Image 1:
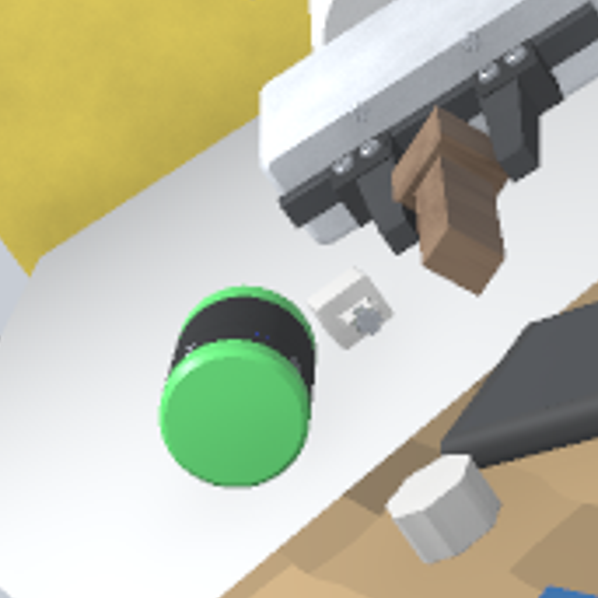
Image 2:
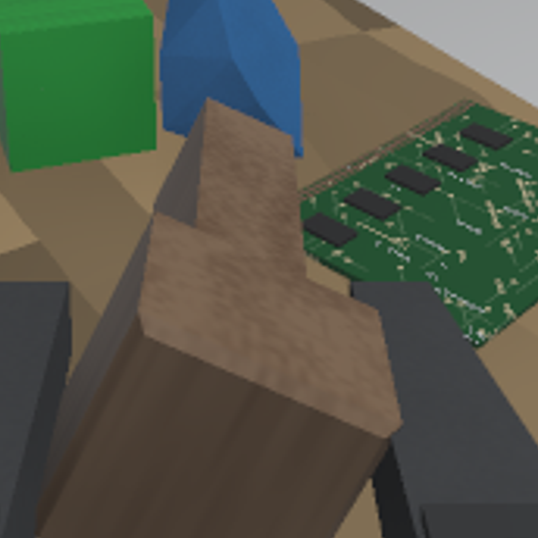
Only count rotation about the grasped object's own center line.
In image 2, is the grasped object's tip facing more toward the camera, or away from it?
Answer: away
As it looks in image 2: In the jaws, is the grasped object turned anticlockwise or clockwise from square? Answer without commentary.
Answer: clockwise
